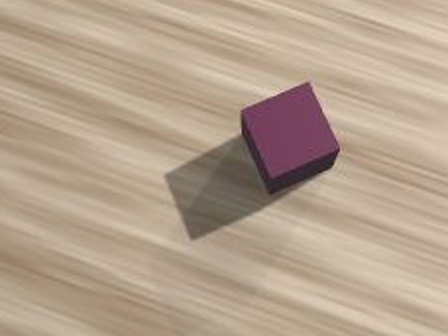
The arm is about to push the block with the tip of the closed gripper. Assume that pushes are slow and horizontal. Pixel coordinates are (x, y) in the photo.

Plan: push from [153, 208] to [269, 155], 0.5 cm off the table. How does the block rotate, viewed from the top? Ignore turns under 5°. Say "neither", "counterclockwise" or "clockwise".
neither
